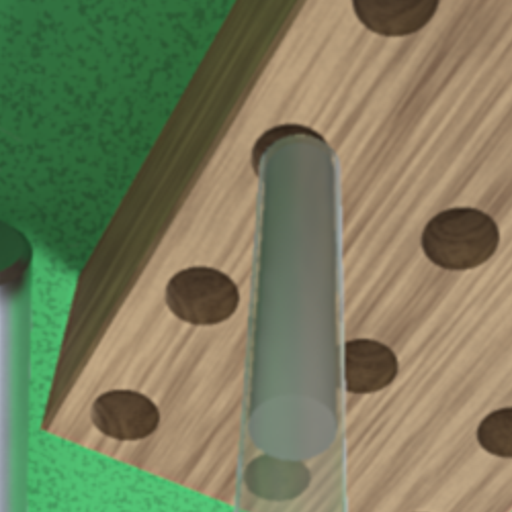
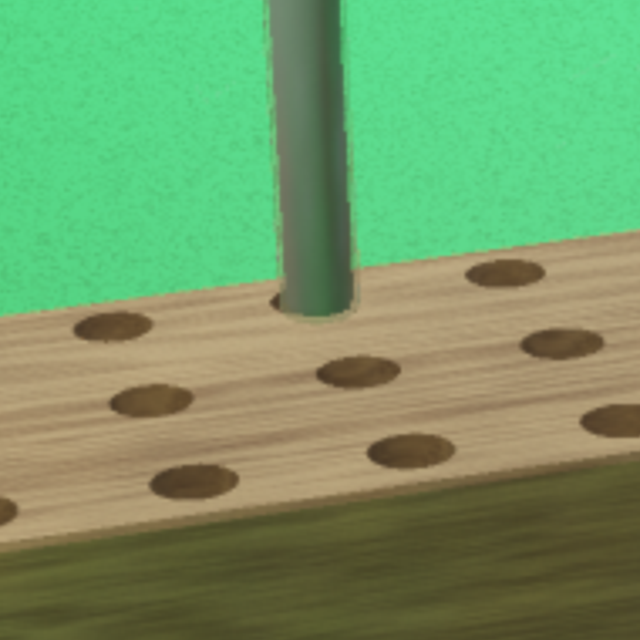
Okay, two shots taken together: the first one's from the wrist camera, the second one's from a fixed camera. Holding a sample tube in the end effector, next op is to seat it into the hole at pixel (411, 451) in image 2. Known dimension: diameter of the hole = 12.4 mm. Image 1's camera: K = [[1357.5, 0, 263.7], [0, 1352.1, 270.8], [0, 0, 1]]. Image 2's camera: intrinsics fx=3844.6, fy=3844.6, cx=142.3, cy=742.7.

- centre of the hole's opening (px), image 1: (291,158)
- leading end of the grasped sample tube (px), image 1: (300,166)
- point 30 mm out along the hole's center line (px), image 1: (286,275)
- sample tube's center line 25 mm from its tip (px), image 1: (296,278)
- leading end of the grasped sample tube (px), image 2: (320,311)
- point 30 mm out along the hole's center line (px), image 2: (402,244)
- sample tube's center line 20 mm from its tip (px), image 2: (312,167)
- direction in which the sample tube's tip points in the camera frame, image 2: [0.07, 0.89, 0.46]
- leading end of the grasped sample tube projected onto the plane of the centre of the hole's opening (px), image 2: (329,478)
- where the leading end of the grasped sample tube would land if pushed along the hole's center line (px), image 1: (302,79)
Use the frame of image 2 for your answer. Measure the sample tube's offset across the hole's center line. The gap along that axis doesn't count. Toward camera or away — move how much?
7.8 mm away from the camera.
